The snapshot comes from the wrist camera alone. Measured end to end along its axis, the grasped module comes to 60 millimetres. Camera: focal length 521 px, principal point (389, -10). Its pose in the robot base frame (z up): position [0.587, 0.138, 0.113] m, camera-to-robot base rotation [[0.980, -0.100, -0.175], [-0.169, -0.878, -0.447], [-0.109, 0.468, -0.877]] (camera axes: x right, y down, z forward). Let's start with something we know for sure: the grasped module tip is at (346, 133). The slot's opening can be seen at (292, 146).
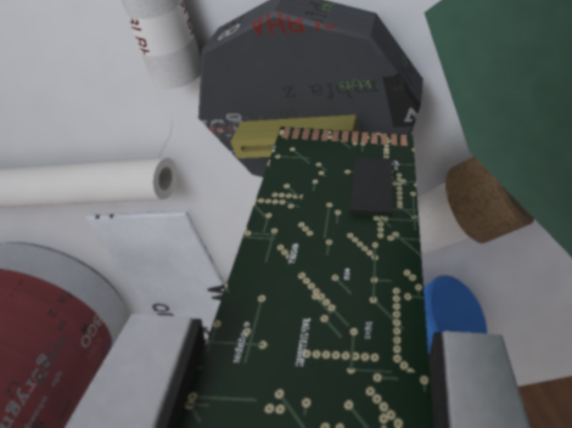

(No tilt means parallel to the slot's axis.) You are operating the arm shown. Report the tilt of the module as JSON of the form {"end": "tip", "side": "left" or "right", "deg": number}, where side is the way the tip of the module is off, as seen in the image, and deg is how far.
{"end": "tip", "side": "left", "deg": 3}

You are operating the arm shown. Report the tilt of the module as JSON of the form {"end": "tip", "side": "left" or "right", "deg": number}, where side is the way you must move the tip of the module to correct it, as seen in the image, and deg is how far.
{"end": "tip", "side": "right", "deg": 3}

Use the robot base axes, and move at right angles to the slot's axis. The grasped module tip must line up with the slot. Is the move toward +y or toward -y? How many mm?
-y, 15.7 mm

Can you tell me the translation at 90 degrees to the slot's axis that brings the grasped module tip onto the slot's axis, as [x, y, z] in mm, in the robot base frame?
[-20.0, -15.7, 0.0]

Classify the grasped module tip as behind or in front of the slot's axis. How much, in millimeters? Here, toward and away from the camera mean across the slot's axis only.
in front, 23.0 mm

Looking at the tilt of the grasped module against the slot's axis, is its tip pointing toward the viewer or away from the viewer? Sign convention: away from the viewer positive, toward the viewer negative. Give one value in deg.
10

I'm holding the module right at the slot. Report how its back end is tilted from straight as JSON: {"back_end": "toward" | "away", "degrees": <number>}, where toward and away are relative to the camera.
{"back_end": "toward", "degrees": 10}

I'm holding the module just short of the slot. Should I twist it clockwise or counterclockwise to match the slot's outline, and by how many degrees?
Counterclockwise, 14 degrees.

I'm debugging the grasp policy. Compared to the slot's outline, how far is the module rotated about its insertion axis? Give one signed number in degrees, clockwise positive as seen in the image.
14°

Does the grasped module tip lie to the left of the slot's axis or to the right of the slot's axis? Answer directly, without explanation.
right

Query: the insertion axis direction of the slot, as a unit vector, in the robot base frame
[0.00, 0.00, -1.00]

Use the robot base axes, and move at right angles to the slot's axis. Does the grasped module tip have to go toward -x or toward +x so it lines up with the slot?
-x

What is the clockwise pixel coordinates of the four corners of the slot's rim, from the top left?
(240, 146), (345, 141), (346, 146), (242, 151)

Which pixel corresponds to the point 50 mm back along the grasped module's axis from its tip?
(313, 382)

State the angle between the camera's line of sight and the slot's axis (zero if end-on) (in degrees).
48 degrees

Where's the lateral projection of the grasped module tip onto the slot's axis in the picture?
(276, 189)

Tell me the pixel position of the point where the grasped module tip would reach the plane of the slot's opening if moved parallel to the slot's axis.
(357, 91)

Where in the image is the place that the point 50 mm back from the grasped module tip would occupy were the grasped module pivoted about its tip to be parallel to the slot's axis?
(274, 418)
